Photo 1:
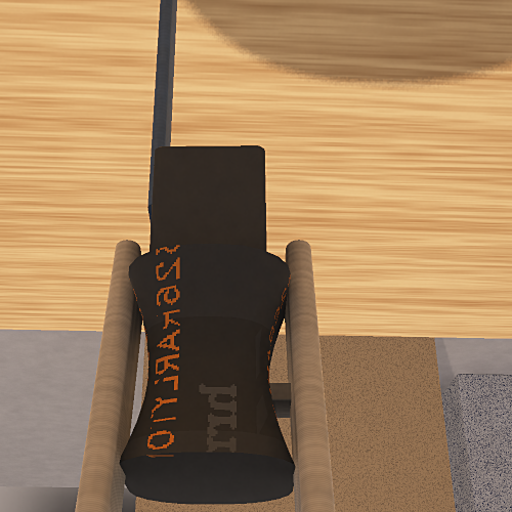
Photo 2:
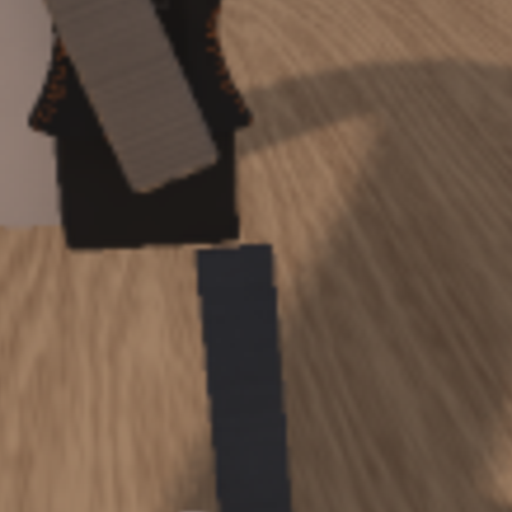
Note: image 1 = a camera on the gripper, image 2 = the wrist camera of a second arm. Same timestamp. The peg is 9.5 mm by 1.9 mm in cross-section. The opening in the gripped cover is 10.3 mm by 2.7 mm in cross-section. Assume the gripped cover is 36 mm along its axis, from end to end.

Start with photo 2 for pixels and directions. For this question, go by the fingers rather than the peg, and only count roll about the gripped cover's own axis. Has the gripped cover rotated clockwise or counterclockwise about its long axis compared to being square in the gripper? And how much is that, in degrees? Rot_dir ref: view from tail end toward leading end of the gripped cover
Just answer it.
1° counterclockwise

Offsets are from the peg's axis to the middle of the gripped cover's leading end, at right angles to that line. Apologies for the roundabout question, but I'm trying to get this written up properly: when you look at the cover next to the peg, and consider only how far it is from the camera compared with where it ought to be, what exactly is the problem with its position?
It's too far from the camera

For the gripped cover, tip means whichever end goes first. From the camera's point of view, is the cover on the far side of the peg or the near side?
The far side

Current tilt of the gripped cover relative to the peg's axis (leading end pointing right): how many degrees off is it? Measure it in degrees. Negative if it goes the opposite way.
-2

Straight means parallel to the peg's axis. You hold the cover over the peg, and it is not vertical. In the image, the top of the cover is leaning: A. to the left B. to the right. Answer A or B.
B

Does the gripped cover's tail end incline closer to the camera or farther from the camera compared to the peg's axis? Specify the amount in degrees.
0°

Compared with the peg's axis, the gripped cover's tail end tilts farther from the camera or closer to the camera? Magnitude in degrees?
0°
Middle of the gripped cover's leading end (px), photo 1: [213, 188]
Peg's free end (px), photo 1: [157, 222]
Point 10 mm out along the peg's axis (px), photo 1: [153, 289]
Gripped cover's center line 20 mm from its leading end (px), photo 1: [210, 339]
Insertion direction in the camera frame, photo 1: [0.00, -0.86, 0.50]
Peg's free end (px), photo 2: [233, 248]
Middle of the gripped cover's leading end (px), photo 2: [149, 233]
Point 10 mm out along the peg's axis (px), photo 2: [227, 168]
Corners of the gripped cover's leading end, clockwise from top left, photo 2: [60, 223], [224, 214], [240, 242], [68, 252]
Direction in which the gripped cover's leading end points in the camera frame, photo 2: [-0.04, 0.92, 0.40]
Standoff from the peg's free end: 0.5 mm
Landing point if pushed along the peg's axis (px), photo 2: [150, 236]
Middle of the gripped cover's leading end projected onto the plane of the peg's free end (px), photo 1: [213, 185]

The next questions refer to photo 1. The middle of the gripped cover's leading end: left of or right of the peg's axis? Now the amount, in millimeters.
7.1 mm right

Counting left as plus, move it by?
7.1 mm
